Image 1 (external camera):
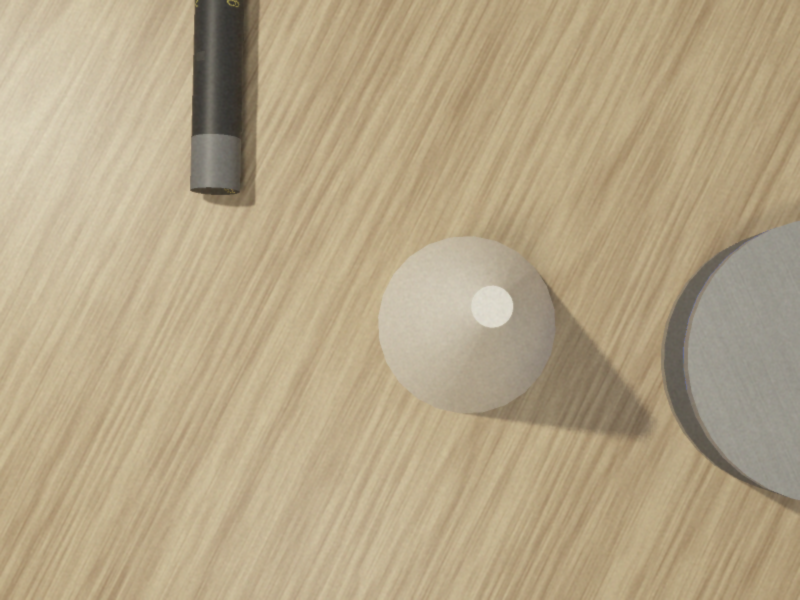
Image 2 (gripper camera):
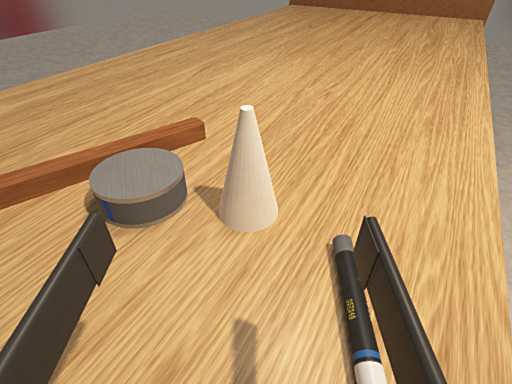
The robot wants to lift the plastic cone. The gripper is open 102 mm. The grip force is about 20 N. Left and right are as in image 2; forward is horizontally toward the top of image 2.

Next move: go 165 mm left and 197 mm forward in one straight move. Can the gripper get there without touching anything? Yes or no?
Yes
